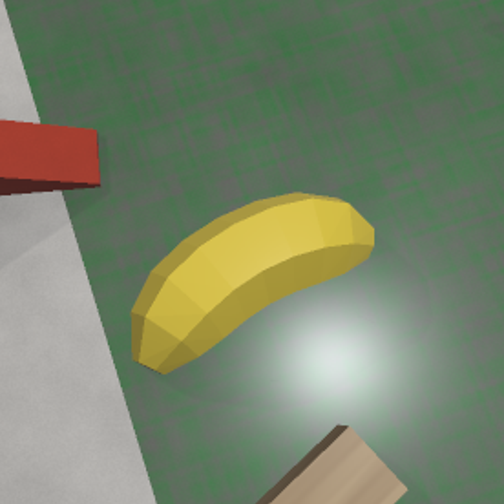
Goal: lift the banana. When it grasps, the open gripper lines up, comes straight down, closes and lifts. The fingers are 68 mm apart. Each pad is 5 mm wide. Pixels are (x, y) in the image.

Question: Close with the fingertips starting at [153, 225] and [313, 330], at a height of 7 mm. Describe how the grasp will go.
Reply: It's held firmly, and lifts cleanly.
